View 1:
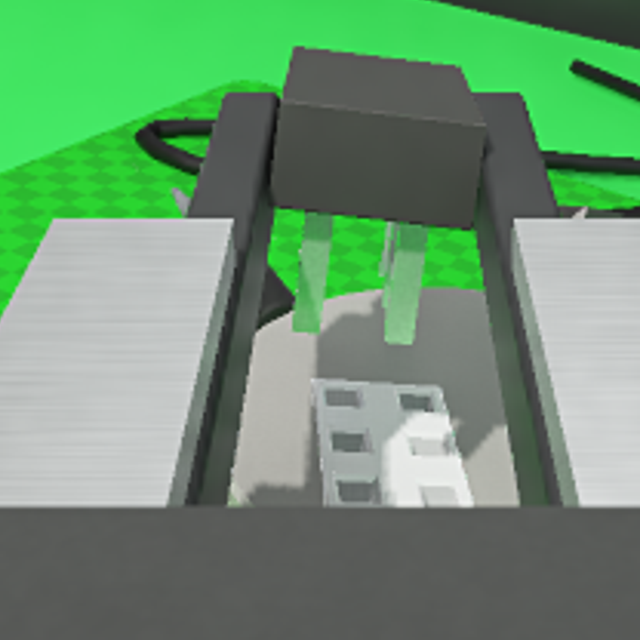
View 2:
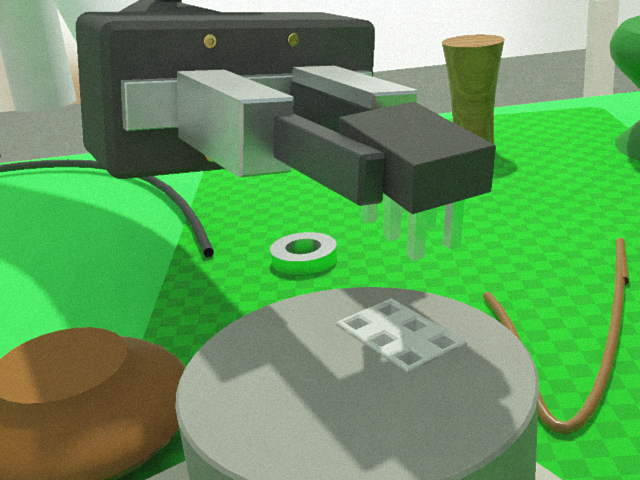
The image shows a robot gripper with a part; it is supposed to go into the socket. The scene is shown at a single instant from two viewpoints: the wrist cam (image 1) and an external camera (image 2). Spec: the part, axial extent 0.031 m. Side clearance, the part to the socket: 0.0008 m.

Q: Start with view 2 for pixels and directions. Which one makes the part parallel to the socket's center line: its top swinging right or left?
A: left
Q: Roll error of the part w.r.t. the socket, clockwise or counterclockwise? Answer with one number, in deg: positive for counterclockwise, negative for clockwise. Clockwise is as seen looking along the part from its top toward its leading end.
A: -6
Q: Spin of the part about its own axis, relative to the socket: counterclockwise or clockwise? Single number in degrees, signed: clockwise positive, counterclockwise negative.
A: 6
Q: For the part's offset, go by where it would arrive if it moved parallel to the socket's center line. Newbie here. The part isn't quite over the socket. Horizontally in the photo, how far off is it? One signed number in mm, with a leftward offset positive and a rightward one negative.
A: -4.1 mm
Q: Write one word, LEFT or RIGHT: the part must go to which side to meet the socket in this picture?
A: LEFT
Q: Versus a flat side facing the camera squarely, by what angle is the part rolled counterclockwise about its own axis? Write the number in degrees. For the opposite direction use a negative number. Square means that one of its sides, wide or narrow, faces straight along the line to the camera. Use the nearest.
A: 35
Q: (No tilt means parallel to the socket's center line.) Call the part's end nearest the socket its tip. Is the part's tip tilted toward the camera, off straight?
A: No.
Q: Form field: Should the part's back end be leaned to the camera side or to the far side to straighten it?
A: The back end should be leaned 5° to the far side.
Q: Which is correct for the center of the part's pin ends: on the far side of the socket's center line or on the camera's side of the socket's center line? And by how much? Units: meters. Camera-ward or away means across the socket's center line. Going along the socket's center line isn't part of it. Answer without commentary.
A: 0.0107 m to the far side
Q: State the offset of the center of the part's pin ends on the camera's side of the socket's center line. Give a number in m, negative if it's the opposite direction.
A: -0.0107
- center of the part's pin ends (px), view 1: (351, 299)
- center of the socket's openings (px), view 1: (389, 441)
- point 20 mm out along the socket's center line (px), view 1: (409, 323)
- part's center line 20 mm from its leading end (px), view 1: (370, 159)
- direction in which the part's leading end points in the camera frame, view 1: [-0.13, 0.97, 0.20]
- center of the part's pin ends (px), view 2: (409, 231)
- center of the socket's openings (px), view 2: (399, 330)
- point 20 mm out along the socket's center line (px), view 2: (396, 268)
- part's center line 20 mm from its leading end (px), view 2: (412, 167)
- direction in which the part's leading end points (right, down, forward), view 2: [0.01, 0.86, 0.50]
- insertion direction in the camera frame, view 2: [0.08, 0.90, 0.42]
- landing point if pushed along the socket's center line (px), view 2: (412, 311)
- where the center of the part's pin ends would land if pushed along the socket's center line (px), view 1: (326, 460)
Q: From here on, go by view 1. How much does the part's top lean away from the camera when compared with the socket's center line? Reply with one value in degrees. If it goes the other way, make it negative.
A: 7
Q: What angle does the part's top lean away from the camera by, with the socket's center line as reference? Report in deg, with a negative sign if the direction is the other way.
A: 7
